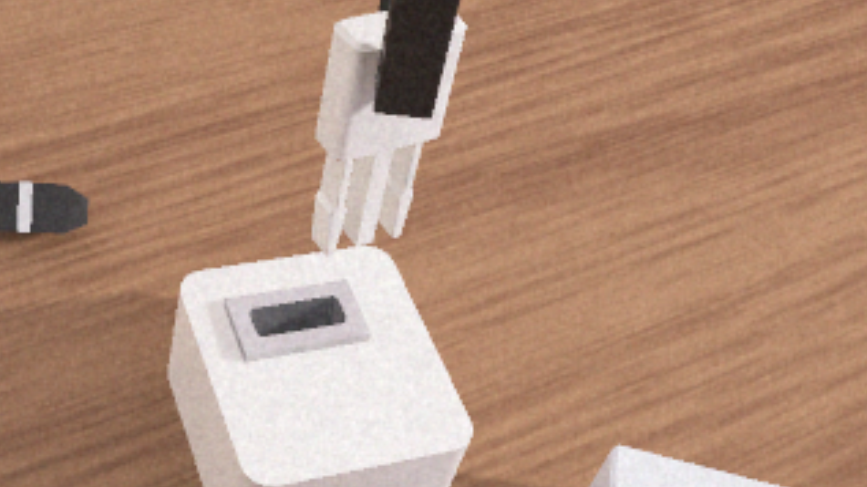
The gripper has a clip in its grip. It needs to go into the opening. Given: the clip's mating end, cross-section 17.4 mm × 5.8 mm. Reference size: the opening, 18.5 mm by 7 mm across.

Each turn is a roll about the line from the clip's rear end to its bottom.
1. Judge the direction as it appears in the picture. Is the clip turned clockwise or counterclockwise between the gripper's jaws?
counterclockwise
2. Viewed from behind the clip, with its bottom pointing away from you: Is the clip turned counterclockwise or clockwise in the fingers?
counterclockwise
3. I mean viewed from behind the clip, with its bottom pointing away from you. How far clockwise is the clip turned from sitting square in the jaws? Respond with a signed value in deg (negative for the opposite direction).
-32
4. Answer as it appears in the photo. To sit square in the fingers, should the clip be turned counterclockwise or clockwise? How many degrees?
32° clockwise
